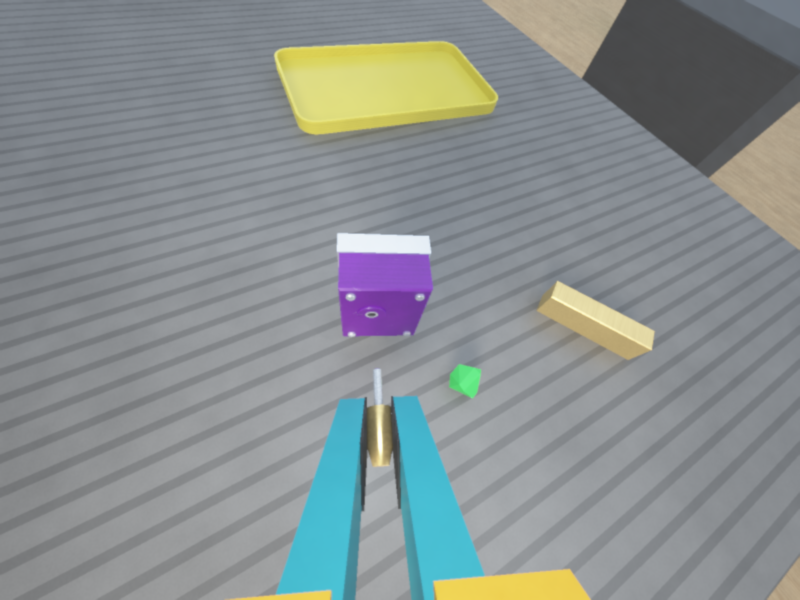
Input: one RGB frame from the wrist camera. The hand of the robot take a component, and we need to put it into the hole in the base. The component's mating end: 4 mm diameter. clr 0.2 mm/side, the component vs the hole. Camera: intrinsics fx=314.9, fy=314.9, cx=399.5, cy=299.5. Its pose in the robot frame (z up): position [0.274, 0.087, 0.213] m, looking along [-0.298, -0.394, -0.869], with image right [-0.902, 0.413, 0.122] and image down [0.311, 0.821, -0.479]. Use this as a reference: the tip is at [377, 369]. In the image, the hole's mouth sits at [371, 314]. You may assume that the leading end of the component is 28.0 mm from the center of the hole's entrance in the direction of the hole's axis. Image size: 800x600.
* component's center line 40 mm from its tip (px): [380, 462]
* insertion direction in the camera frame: [-0.06, -0.88, 0.47]
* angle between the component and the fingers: 57°
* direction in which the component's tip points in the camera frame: [-0.08, -0.86, 0.51]
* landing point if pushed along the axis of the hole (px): [375, 316]
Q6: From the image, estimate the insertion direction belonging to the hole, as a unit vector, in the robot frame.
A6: [-0.36, -0.93, 0.00]
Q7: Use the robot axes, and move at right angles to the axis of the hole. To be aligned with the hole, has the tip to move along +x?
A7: yes
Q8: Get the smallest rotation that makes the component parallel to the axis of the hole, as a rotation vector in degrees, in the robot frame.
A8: [-2, 1, 0]
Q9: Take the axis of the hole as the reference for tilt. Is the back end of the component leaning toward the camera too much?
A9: Yes
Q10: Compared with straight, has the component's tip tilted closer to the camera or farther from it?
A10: Farther from the camera.
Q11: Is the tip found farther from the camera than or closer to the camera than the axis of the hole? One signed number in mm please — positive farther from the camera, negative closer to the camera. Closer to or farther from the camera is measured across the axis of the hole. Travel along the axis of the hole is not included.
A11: +2.0
